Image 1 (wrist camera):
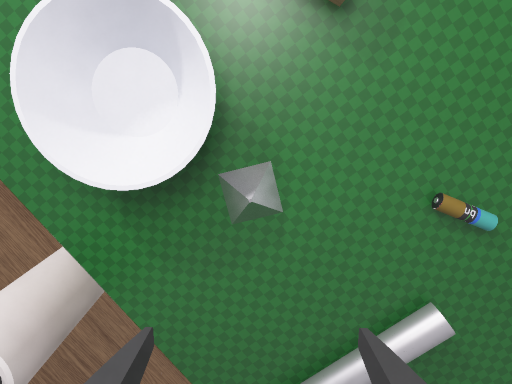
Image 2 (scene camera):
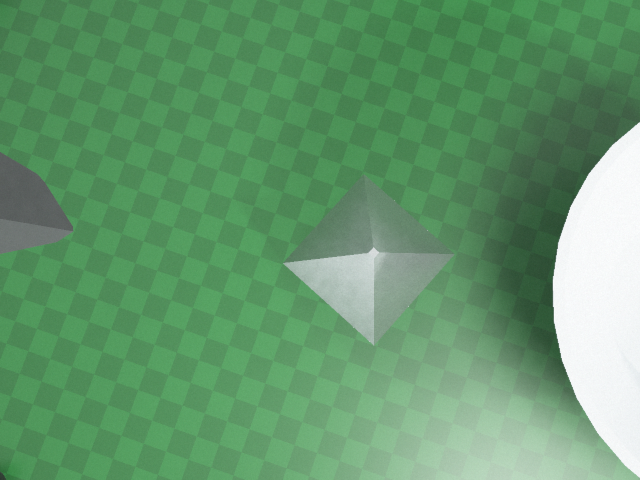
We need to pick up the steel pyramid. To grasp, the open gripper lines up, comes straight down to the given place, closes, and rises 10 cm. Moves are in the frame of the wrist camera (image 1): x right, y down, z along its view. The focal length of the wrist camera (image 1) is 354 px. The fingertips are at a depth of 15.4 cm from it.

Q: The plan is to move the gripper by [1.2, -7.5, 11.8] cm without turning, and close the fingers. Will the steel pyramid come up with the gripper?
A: No.

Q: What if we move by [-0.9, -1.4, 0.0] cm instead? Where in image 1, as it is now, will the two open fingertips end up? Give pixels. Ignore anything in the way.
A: [132, 302] and [337, 303]

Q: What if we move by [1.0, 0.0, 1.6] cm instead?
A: [184, 322] and [370, 323]

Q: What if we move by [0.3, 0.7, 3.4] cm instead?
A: [178, 323] and [346, 323]

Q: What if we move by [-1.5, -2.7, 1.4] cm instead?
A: [130, 267] and [318, 268]

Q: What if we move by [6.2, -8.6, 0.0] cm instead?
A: [297, 136] and [502, 137]

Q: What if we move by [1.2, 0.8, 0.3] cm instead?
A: [182, 349] and [382, 350]

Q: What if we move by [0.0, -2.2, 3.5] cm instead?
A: [172, 267] and [339, 267]
